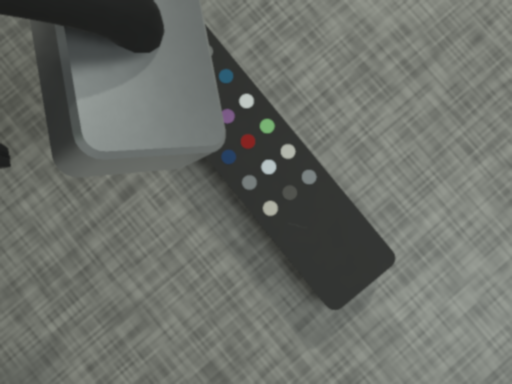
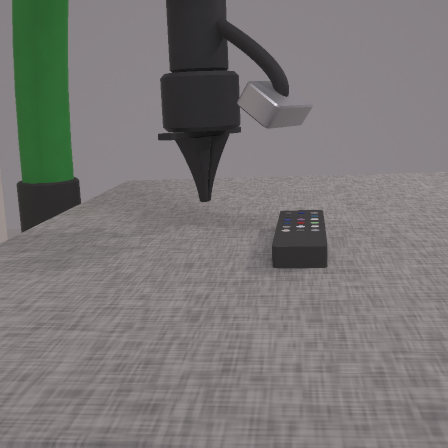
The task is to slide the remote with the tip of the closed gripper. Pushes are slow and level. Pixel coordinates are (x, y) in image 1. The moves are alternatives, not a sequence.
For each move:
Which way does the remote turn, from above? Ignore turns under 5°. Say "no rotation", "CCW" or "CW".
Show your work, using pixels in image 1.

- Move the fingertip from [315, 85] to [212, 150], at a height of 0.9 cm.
Center of mass: [263, 163]
Looking along the push, its line passes 1.9 cm right of the center of mass.
Pushing on the right turns it counterclockwise.
Answer: CCW

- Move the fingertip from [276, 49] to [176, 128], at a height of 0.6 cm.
Center of mass: [263, 163]
Looking along the push, its line passes 4.2 cm right of the center of mass.
Pushing on the right turns it counterclockwise.
Answer: CCW

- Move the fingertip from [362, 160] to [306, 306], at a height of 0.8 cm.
Center of mass: [263, 163]
Looking along the push, its line passes 4.6 cm left of the center of mass.
Pushing on the left turns it clockwise.
Answer: CW

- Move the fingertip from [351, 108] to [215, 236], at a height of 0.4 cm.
Center of mass: [263, 163]
Looking along the push, its line passes 1.0 cm left of the center of mass.
Pushing on the left turns it clockwise.
Answer: CW

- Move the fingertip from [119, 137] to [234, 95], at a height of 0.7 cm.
Center of mass: [263, 163]
Looking along the push, its line passes 3.8 cm left of the center of mass.
Pushing on the left turns it clockwise.
Answer: CW
